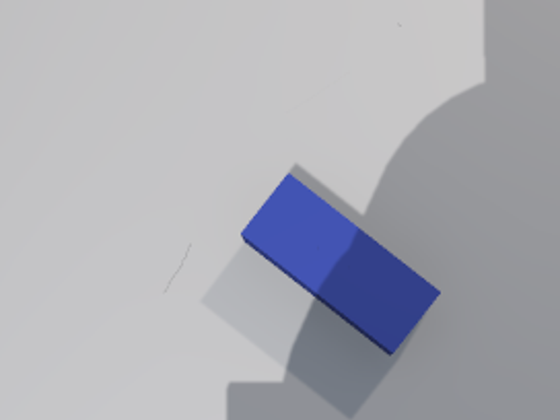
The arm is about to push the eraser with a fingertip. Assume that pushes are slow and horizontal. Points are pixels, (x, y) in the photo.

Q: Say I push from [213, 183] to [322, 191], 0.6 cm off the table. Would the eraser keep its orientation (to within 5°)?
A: No.
